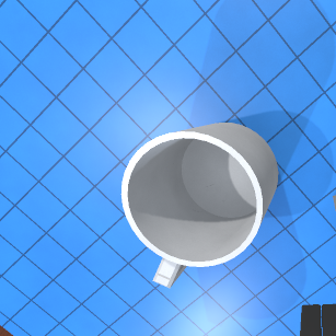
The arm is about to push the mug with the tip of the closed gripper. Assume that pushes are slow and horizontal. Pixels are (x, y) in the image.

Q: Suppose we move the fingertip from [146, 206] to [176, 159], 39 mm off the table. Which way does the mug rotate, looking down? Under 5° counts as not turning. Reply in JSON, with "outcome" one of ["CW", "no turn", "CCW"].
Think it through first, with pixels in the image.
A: In the image, it goes mostly up.
The center of mass is at [213, 190].
The push's line passes left of the center of mass.
Pushing up, left of the center of mass, turns it clockwise.
Answer: {"outcome": "CW"}
